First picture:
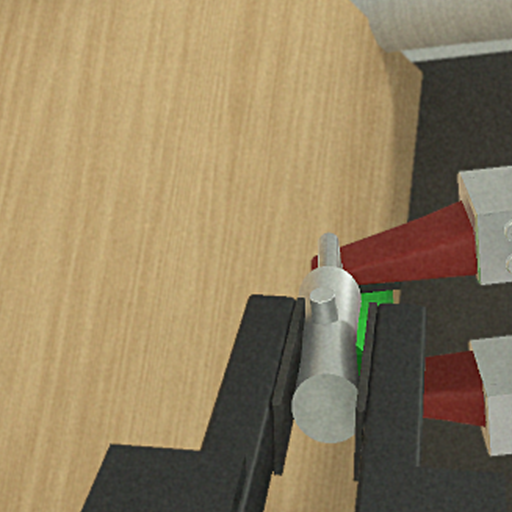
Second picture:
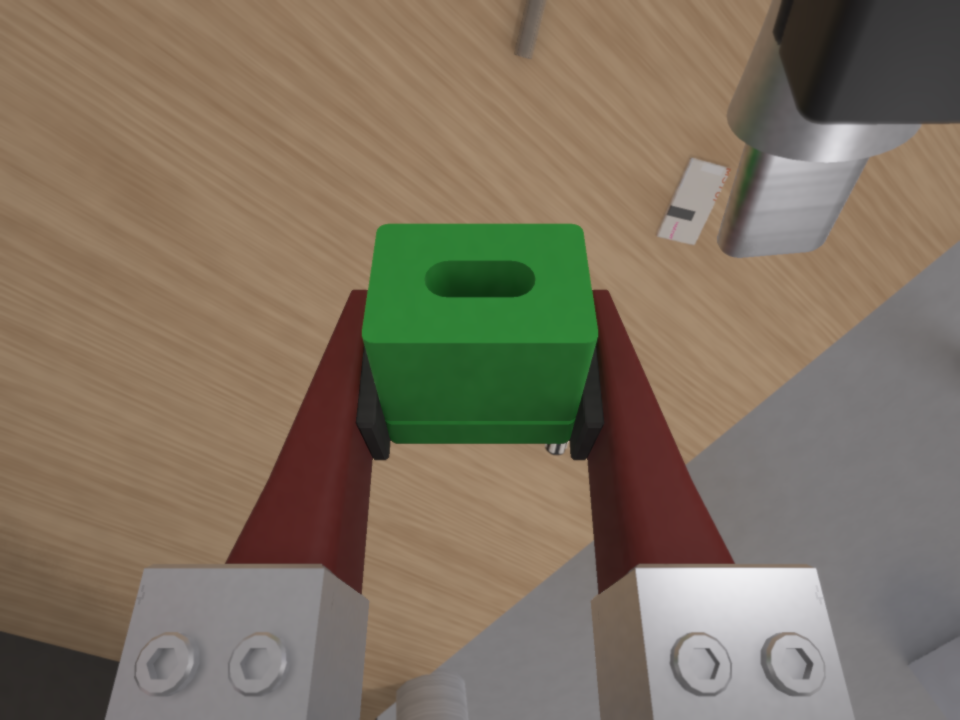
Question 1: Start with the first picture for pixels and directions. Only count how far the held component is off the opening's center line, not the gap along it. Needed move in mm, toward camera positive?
-29.6 mm
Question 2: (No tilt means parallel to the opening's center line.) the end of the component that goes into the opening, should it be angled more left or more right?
right
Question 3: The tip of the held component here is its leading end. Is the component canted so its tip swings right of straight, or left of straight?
Left
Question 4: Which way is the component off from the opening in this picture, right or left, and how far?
Left, 8.2 mm
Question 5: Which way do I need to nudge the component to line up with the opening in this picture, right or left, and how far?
Right, 8.2 mm
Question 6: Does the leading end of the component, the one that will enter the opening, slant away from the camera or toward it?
toward
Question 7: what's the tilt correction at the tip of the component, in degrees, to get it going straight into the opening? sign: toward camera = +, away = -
-7°
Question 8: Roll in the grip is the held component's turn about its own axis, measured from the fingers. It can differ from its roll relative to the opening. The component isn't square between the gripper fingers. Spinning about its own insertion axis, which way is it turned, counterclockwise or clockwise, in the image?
counterclockwise
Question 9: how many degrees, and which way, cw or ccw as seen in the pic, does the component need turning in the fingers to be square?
7° cw
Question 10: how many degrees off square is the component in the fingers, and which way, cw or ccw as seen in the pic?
7° ccw
